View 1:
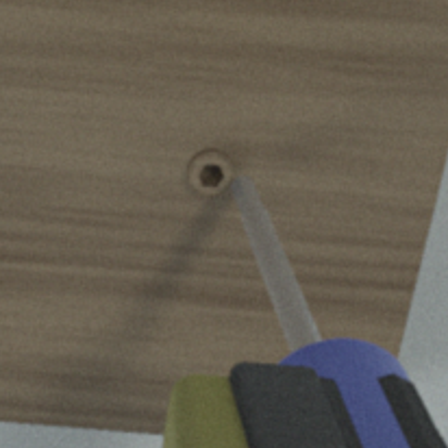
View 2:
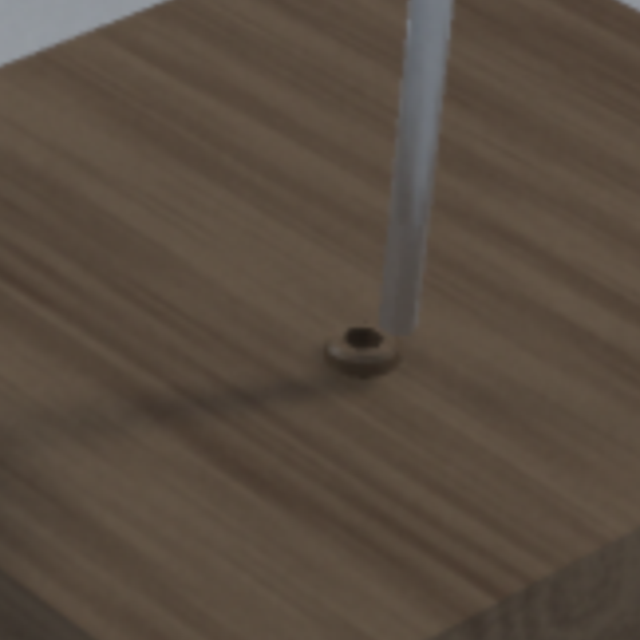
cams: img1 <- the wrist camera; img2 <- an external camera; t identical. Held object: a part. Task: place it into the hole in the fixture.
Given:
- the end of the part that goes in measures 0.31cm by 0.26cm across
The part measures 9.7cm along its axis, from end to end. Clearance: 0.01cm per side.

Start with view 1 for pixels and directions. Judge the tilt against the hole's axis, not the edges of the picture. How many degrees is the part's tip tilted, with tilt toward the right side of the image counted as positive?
-3°
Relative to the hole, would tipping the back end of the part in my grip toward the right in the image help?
No
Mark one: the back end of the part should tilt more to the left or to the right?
left
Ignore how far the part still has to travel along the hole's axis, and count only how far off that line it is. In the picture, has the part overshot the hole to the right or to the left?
It has overshot to the right.
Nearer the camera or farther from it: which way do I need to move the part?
Nearer the camera.
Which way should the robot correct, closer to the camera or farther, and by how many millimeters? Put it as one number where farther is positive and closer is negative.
-1.3 mm
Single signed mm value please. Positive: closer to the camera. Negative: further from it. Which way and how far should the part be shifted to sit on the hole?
1.3
